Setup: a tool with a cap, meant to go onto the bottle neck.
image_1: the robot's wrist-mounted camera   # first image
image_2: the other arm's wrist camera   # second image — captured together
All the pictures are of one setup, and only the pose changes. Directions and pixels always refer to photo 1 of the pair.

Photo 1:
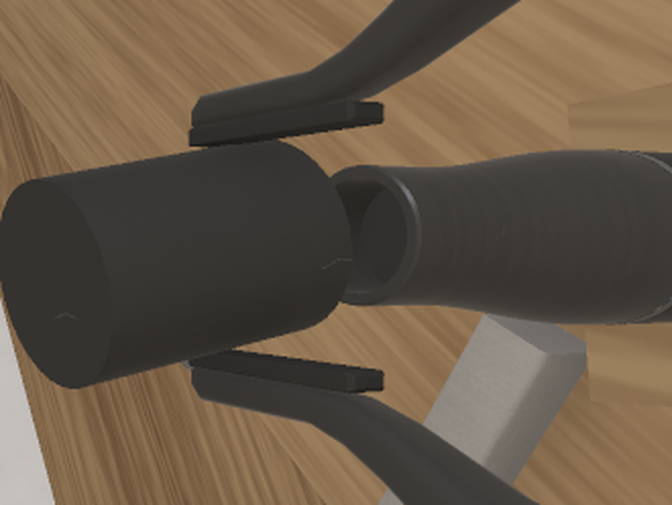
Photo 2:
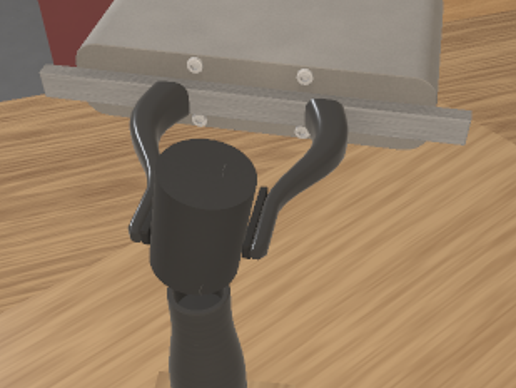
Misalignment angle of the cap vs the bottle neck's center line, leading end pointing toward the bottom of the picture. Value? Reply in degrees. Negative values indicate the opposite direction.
-10
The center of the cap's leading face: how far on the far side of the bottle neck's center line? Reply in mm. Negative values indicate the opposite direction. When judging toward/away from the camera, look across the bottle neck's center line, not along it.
0.4
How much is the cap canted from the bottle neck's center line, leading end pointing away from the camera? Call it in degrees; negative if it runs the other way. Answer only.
-1
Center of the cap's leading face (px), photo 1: (273, 235)
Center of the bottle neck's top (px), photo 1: (355, 235)
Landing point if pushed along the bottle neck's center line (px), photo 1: (352, 235)
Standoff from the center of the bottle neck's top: 12.5 mm

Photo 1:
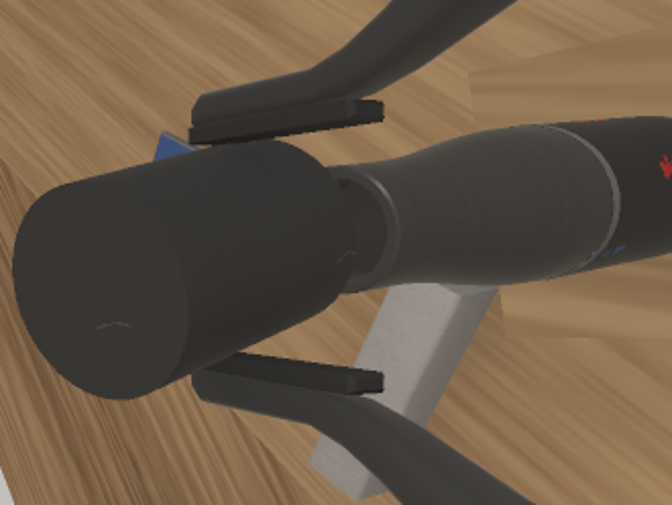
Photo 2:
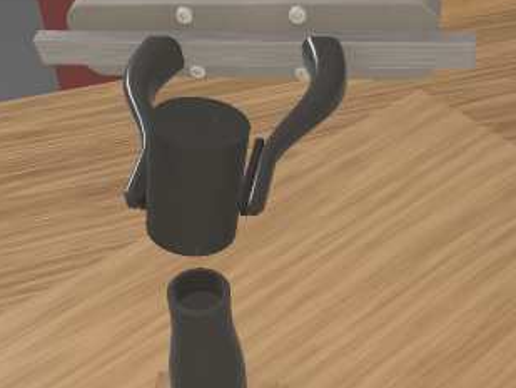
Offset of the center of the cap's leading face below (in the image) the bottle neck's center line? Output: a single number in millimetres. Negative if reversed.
-1.1
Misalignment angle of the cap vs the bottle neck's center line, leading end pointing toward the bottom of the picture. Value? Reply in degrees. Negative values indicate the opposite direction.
-7
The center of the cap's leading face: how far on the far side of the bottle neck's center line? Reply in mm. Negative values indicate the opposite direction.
-4.4
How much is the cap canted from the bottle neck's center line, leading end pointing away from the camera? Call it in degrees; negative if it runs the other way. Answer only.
7
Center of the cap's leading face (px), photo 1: (261, 231)
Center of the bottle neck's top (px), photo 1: (336, 230)
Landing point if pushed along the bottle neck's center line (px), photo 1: (364, 217)
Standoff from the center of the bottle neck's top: 19.5 mm

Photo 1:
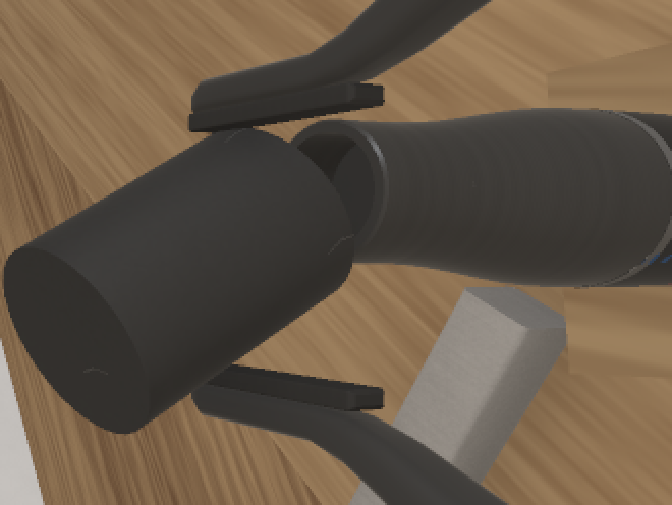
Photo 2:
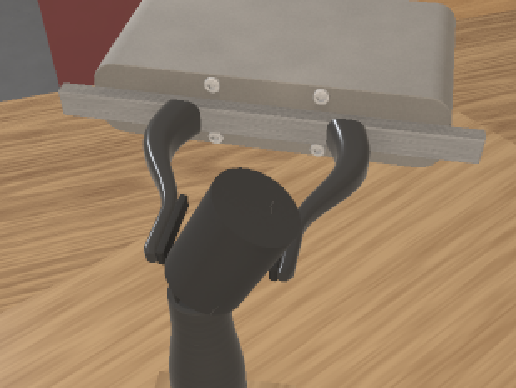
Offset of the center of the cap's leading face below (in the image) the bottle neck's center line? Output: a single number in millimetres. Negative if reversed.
2.9
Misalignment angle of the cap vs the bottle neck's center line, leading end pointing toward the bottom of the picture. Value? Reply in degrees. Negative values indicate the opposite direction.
-27
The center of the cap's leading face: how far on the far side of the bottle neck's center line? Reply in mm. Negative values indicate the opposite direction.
1.3
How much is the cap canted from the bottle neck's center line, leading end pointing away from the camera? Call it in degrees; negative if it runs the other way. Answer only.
2
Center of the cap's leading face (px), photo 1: (267, 214)
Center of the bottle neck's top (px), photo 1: (323, 191)
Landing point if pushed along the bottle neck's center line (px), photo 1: (314, 215)
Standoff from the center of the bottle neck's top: 7.3 mm
